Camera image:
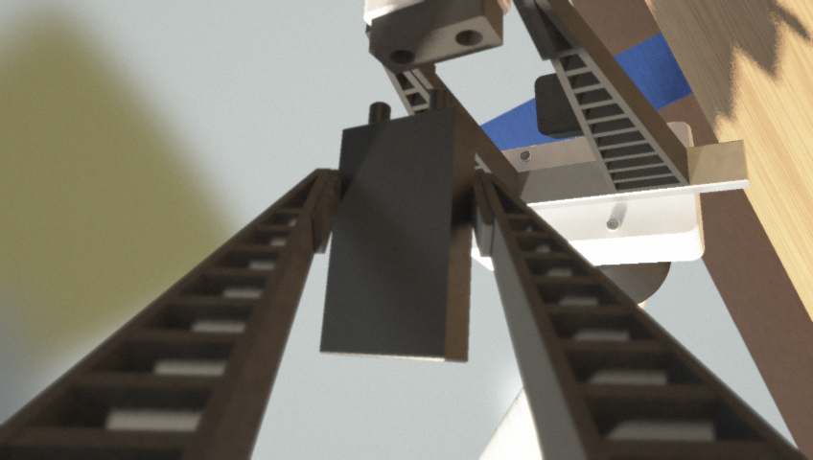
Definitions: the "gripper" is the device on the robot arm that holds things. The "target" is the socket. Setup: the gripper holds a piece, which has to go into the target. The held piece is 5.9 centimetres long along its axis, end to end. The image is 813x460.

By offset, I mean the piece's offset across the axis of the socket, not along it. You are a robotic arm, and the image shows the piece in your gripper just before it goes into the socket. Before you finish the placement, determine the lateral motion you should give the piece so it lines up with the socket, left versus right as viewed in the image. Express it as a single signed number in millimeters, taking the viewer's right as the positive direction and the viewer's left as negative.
+5 mm
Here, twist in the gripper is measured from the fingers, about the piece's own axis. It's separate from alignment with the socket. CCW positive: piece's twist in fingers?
+31°
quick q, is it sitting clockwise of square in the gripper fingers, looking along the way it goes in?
no
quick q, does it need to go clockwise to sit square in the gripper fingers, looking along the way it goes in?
yes
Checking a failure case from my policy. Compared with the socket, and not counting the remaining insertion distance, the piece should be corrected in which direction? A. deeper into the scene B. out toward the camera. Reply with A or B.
B
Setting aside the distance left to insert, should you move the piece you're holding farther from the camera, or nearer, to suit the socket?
Nearer
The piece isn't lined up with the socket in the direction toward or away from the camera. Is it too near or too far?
Too far
